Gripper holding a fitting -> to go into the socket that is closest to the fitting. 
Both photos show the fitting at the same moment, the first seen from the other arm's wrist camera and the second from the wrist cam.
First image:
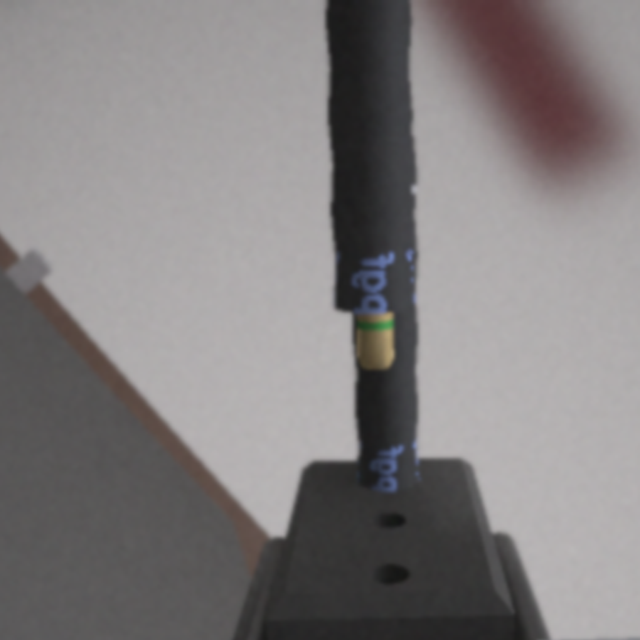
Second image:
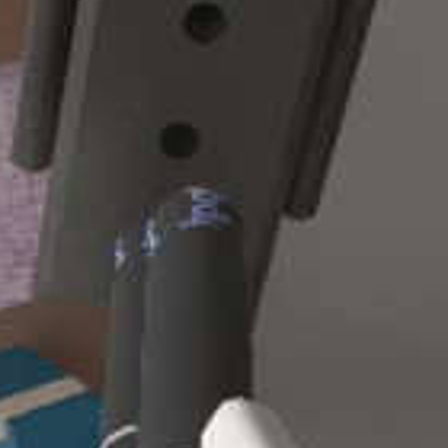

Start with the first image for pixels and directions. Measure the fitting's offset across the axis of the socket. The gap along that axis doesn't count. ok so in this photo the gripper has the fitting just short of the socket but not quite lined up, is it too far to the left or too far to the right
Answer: too far to the left
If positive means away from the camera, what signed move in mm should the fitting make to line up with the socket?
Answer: +4.0 mm
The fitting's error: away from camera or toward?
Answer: Toward the camera.
